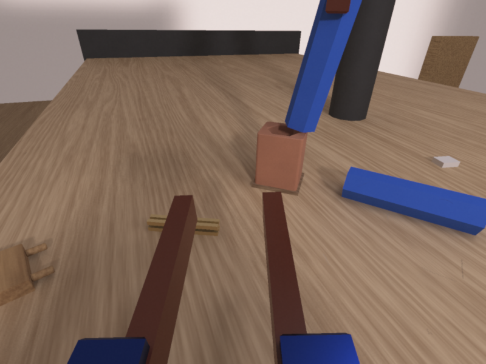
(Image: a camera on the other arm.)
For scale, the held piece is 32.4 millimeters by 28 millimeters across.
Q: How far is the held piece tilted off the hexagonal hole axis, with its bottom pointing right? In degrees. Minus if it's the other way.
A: -10
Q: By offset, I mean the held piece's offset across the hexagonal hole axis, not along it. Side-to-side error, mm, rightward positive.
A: 15.1 mm
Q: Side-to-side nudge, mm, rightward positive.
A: -15.1 mm
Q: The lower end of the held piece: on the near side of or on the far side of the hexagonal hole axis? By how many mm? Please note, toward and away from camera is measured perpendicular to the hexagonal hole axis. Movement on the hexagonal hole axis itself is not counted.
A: Hard to tell from this view: somewhere between 4.0 mm to the far side and 16.0 mm to the far side. A closer look or another angle would help.
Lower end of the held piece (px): (299, 126)
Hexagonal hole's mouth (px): (283, 129)
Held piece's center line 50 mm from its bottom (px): (316, 75)
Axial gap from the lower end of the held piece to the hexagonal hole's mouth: 2.9 mm
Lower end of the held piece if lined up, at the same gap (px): (283, 127)
